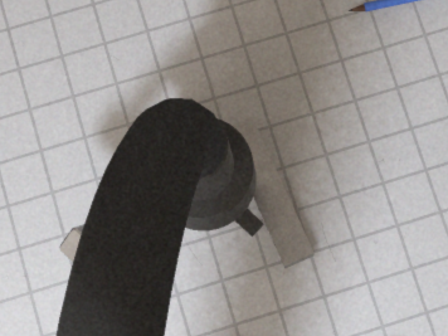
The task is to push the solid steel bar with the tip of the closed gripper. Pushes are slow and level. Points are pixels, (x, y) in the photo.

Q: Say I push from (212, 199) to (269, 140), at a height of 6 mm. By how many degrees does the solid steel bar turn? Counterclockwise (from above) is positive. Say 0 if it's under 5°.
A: -33
